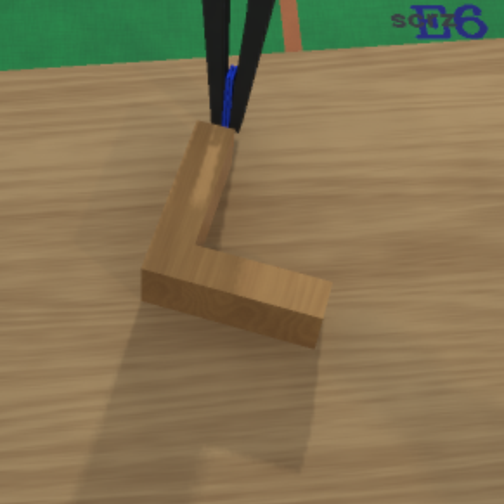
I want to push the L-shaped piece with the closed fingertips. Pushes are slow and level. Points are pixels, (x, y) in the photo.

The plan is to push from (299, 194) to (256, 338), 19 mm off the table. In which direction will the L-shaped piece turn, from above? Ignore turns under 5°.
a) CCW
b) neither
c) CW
c
